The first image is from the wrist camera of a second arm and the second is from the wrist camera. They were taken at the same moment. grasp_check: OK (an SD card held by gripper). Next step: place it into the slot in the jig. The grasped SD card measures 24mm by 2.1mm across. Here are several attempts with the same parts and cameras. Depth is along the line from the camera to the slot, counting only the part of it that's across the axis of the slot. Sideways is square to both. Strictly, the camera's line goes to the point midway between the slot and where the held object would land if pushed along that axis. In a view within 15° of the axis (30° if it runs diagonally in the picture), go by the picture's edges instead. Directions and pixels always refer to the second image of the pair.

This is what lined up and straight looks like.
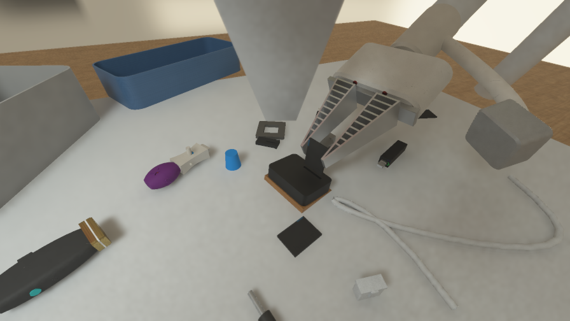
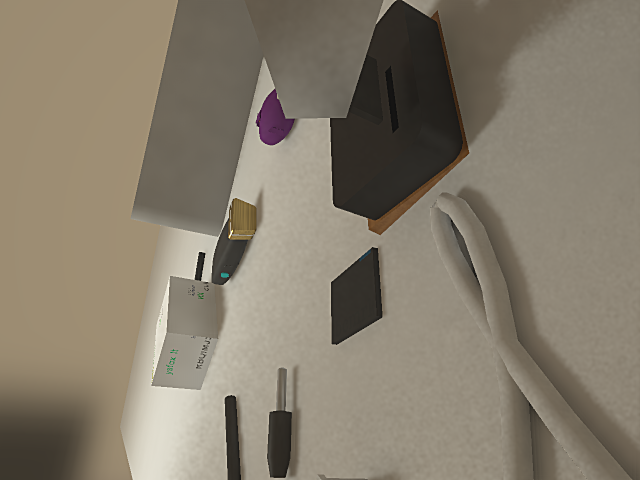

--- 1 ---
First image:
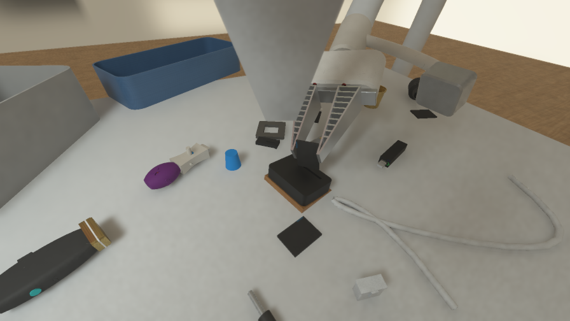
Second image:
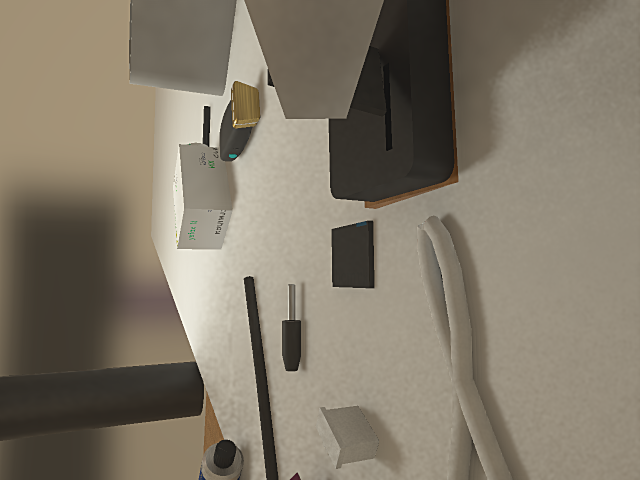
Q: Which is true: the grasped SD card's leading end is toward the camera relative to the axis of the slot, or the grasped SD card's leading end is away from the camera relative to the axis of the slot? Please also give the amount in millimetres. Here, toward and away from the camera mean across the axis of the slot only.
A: 3 mm away
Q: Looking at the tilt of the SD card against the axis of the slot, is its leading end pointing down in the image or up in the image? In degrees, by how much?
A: 3 deg down
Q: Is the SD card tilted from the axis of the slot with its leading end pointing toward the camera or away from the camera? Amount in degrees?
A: 11 deg toward
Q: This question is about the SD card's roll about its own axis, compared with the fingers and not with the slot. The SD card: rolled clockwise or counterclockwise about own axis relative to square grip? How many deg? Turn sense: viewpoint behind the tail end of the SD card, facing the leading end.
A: 1 deg clockwise
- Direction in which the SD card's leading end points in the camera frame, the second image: [0.93, 0.15, 0.35]

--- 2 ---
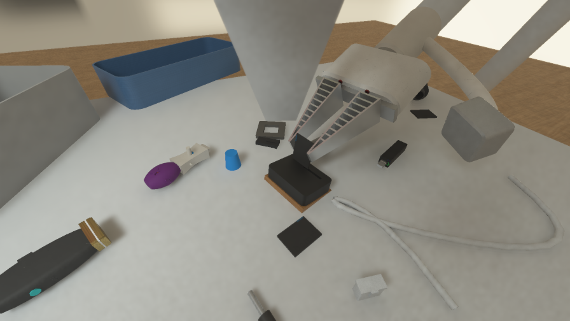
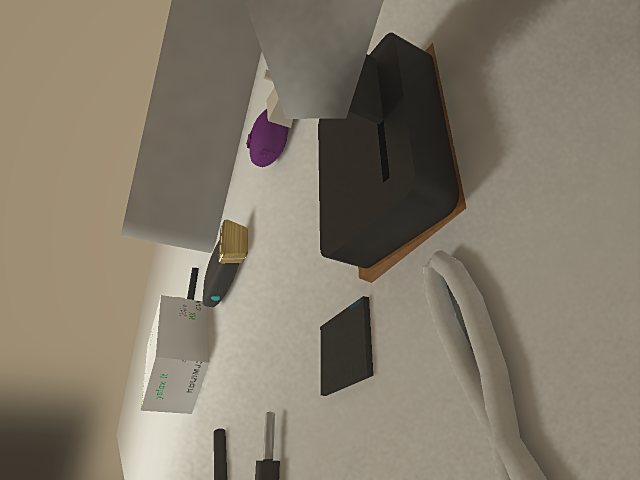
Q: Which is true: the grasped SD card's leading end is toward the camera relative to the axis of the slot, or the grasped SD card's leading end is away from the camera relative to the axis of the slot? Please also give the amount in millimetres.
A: 14 mm away
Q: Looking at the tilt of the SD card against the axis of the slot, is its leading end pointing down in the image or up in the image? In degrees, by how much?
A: 1 deg up
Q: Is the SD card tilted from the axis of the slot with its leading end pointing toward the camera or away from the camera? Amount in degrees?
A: 1 deg away
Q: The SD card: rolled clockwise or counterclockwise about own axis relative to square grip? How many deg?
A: 0 deg
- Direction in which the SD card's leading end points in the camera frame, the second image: [0.85, 0.24, 0.47]

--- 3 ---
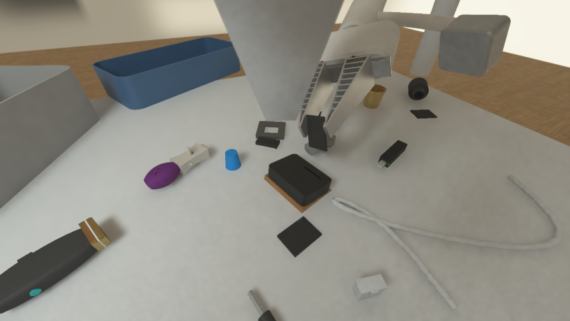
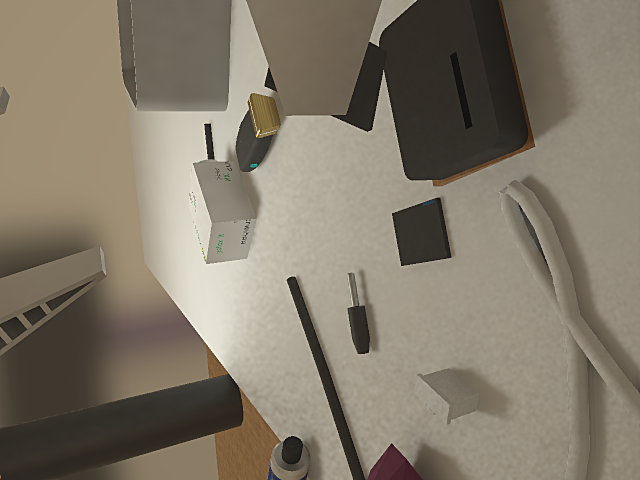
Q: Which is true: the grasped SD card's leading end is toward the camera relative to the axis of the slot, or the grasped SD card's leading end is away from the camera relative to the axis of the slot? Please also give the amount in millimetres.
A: 1 mm away
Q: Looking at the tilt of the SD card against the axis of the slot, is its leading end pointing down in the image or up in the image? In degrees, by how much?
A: 18 deg down
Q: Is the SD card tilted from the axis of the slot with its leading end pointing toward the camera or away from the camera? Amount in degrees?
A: 11 deg toward
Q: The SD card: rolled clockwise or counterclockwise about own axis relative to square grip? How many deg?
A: 24 deg clockwise
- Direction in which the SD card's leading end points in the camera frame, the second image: [0.85, 0.25, 0.46]
